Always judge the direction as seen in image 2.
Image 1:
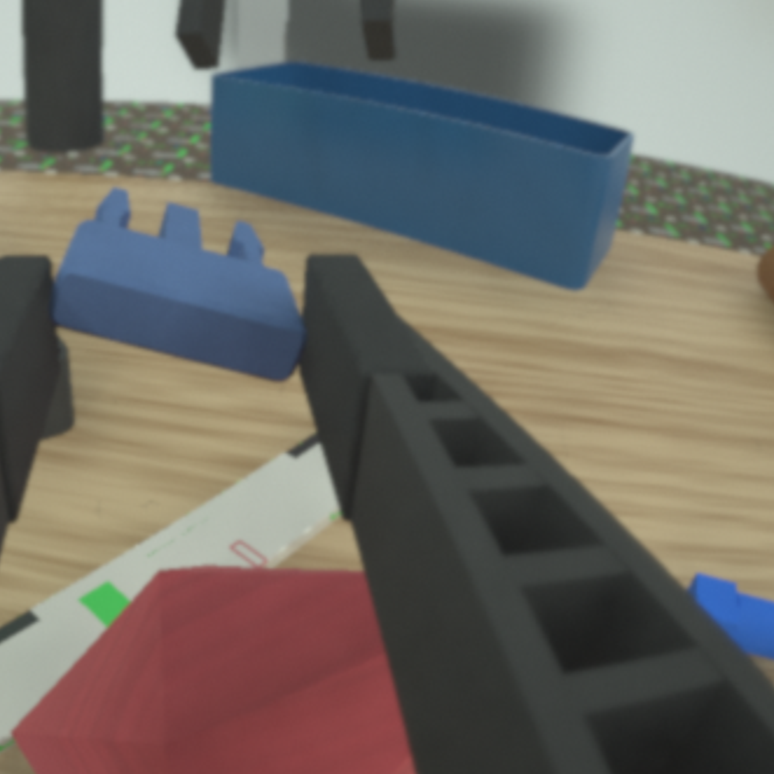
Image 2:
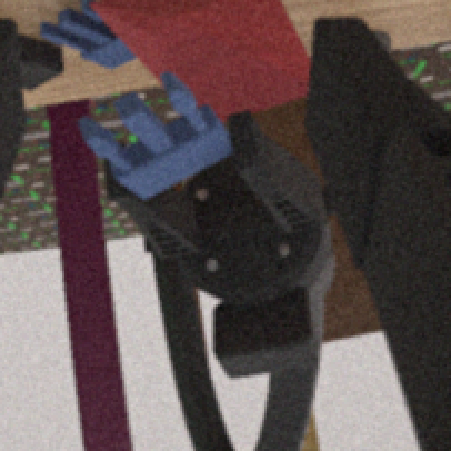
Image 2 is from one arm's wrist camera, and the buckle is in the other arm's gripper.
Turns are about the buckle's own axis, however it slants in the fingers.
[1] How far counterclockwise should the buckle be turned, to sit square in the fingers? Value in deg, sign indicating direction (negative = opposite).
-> -16.1
